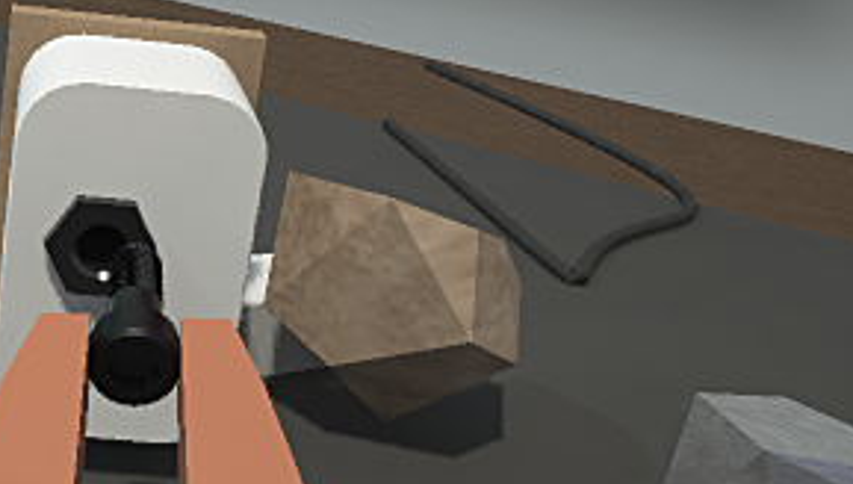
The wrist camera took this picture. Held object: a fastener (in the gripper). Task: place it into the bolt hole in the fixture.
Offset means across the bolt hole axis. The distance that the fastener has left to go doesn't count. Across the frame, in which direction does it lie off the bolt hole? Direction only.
right
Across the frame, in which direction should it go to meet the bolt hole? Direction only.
left
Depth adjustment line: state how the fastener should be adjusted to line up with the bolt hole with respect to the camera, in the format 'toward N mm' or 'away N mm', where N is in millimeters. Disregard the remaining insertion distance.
away 5 mm
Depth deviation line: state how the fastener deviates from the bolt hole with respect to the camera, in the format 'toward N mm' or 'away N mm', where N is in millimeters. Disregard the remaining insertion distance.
toward 5 mm
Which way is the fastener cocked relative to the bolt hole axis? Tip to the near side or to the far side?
Near side
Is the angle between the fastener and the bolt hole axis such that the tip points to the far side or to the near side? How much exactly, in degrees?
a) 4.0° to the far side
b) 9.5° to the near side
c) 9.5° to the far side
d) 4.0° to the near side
d
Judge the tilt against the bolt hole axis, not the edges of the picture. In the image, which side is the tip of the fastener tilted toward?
Right
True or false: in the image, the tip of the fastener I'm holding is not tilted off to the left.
True
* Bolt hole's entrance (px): (101, 250)
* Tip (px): (136, 265)
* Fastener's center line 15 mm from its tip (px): (135, 316)
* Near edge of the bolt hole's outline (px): (98, 226)
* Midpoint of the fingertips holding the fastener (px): (134, 353)
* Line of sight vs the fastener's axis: 28.8°
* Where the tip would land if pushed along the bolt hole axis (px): (129, 218)
